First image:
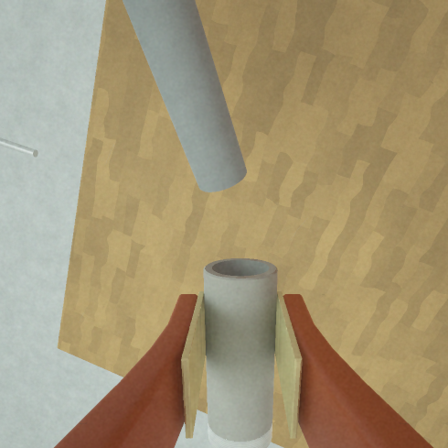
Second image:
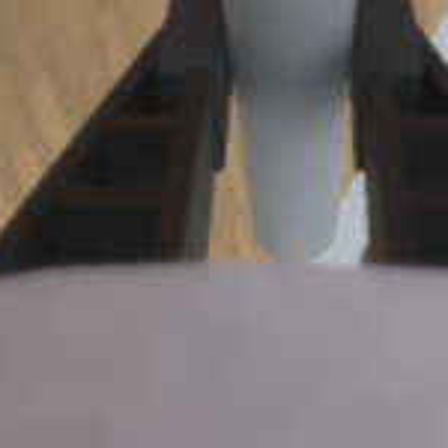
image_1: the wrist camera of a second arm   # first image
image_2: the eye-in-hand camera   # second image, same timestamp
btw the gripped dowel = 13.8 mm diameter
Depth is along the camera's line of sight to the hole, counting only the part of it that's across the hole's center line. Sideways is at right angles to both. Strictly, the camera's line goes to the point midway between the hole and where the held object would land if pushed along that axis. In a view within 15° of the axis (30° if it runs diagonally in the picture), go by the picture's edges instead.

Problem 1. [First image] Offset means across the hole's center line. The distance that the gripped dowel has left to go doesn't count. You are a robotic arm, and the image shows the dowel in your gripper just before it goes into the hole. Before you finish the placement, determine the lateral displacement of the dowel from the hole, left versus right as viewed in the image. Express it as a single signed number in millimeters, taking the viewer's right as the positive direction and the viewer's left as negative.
-5 mm
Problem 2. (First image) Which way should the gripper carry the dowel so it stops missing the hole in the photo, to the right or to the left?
It should carry it to the right.
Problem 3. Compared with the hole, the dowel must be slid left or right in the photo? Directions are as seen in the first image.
Right
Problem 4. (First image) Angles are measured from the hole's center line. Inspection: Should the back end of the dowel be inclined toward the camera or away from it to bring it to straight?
The back end should be inclined 23° away from the camera.
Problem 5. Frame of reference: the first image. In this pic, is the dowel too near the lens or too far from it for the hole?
Too far
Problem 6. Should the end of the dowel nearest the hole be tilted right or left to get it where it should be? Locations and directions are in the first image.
left
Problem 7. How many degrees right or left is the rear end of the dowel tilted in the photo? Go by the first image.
17° left.
